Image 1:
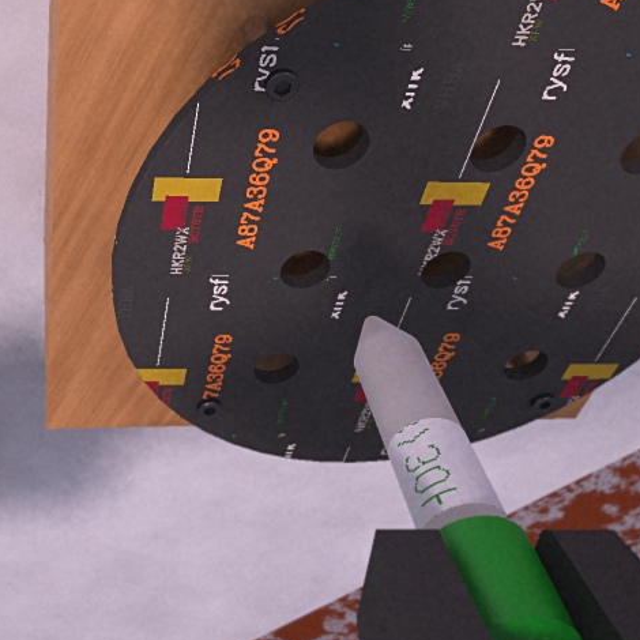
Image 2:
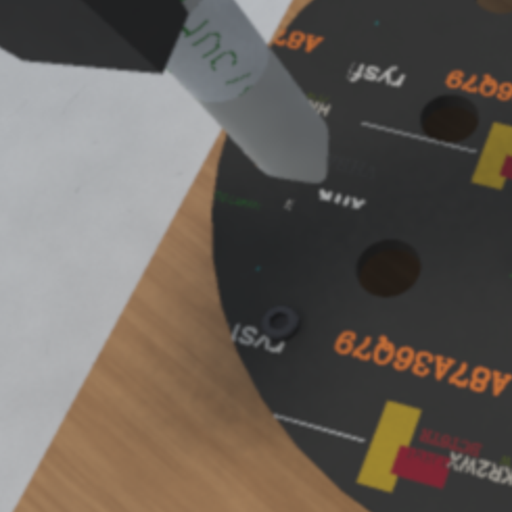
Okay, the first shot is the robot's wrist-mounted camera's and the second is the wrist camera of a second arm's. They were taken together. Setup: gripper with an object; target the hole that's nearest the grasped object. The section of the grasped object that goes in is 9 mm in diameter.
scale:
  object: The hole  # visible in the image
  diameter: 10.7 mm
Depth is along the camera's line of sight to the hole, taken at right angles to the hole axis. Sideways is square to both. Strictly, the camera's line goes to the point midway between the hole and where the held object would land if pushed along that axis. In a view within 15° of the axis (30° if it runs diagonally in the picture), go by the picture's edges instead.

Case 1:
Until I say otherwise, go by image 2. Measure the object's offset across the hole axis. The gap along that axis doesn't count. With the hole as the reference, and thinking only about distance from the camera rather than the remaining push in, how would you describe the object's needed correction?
Further from the camera
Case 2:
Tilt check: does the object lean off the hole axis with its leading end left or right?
right
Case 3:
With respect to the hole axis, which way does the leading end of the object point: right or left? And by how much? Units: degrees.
right, 11 degrees
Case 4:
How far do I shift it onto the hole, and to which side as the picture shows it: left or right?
5 mm to the right
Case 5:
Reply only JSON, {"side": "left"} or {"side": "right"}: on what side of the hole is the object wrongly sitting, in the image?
{"side": "left"}
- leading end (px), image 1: [372, 322]
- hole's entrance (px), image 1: [341, 145]
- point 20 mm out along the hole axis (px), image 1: [375, 212]
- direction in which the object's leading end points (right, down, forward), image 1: [0.00, -0.49, 0.87]
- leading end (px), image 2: [317, 175]
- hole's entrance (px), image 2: [388, 267]
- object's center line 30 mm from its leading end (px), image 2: [199, 32]
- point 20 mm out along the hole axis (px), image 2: [370, 210]
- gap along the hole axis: 45 mm
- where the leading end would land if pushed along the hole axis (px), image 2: [371, 315]
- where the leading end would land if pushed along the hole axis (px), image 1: [295, 146]
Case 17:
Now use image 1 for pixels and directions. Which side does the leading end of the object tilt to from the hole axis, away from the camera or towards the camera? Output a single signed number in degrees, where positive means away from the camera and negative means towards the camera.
11
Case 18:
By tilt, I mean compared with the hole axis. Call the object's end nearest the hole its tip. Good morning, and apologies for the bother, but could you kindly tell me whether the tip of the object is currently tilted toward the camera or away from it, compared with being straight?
Away
